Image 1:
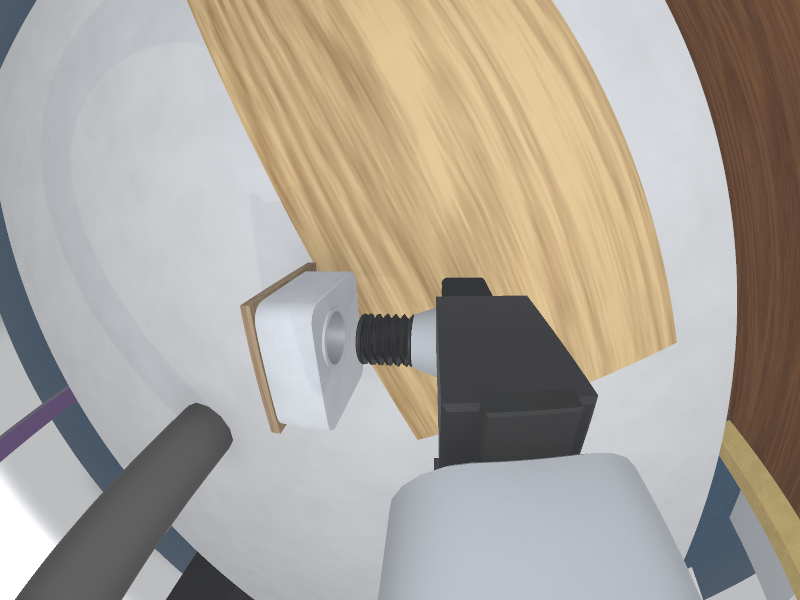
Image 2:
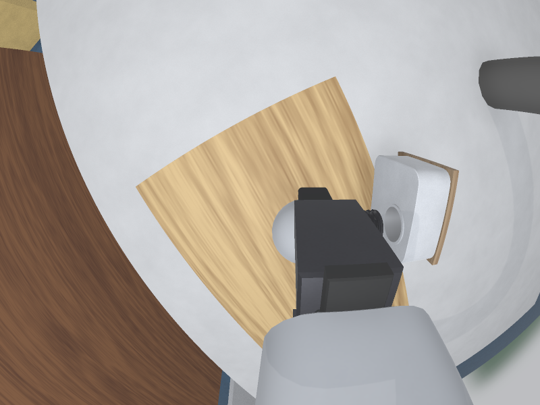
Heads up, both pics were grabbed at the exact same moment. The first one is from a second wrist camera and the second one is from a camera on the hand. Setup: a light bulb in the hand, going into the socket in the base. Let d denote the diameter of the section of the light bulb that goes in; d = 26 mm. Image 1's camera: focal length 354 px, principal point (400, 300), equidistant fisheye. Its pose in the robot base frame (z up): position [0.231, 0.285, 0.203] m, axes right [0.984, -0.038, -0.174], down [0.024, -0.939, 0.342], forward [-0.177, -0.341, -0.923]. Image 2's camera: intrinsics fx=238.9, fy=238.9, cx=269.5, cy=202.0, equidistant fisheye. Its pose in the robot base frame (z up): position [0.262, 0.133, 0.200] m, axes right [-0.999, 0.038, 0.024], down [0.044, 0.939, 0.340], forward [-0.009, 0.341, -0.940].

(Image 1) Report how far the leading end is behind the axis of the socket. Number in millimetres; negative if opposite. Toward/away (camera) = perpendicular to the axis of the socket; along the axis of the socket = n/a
-0.2

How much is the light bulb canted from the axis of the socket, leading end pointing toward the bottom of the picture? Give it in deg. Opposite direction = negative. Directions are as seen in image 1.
0.1
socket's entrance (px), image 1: (336, 338)
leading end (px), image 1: (362, 338)
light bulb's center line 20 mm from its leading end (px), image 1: (402, 340)
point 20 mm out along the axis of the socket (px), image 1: (374, 340)
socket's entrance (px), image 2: (392, 224)
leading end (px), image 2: (376, 226)
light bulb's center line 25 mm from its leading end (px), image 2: (345, 228)
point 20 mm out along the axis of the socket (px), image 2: (369, 226)
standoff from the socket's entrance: 14.0 mm
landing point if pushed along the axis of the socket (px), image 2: (392, 225)
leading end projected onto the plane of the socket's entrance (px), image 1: (336, 337)
